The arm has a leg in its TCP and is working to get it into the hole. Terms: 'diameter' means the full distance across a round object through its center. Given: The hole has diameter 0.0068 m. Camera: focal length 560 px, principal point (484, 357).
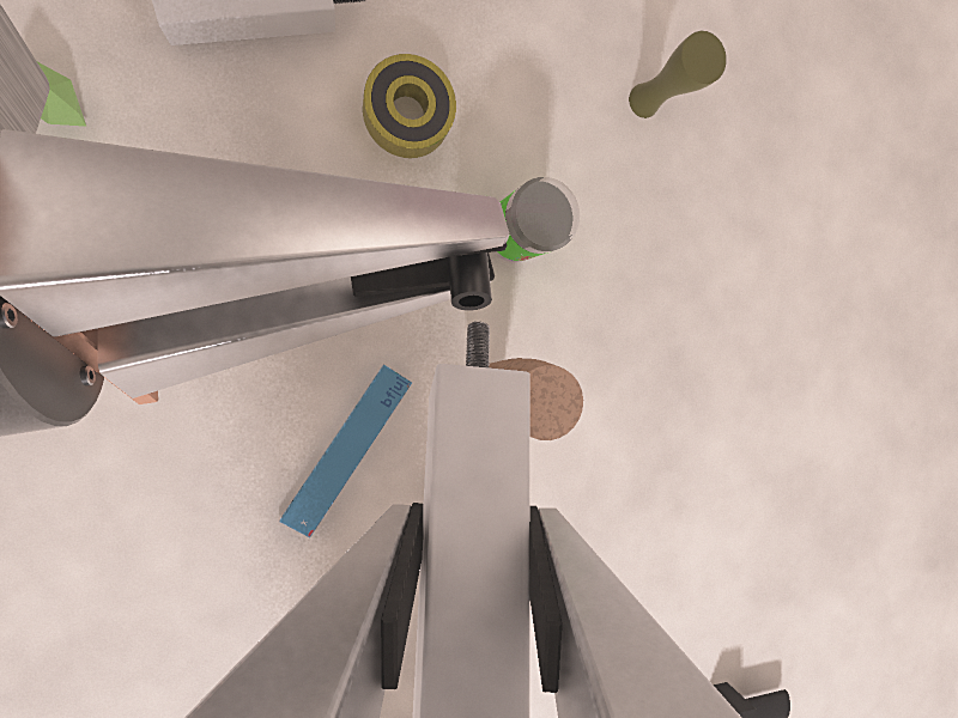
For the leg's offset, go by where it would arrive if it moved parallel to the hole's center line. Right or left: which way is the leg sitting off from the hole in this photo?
right
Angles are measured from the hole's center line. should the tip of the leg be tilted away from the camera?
no
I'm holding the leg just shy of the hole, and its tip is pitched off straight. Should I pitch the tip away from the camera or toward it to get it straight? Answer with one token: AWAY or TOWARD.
TOWARD
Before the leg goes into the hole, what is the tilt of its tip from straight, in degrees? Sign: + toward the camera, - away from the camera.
-5°
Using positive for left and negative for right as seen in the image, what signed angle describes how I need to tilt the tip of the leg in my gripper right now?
6°
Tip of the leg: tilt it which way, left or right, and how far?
6° to the left
